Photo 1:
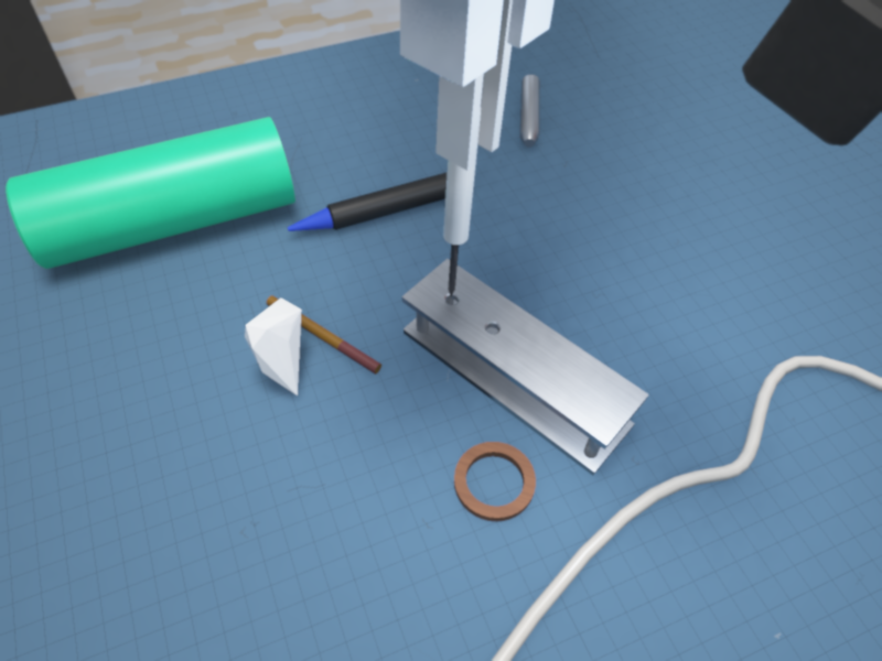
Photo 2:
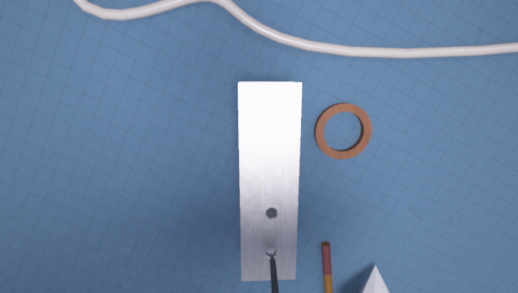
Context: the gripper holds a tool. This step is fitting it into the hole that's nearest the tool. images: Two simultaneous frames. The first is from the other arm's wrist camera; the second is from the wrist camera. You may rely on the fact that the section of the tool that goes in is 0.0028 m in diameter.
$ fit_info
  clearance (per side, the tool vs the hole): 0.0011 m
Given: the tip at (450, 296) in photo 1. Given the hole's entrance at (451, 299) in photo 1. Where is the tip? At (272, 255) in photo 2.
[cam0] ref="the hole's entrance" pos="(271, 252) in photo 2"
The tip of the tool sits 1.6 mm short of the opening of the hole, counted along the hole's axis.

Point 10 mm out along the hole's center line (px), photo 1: (452, 282)
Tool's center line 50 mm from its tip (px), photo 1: (459, 195)
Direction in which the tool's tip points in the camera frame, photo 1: [-0.04, 0.61, 0.79]
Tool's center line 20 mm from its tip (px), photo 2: (274, 284)
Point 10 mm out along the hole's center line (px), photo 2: (273, 265)
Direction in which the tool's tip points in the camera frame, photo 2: [-0.01, -0.23, 0.97]
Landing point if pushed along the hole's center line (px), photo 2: (271, 253)
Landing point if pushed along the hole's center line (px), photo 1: (450, 299)

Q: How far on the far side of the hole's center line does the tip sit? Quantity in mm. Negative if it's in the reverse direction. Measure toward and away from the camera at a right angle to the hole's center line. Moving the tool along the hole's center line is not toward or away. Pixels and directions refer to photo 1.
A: 0

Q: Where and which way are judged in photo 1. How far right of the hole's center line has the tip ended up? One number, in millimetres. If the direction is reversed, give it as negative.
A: 0

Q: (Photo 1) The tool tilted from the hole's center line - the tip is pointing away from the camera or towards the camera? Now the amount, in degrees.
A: Towards, 2 deg

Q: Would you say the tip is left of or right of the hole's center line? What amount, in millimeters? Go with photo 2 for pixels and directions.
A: 0 mm
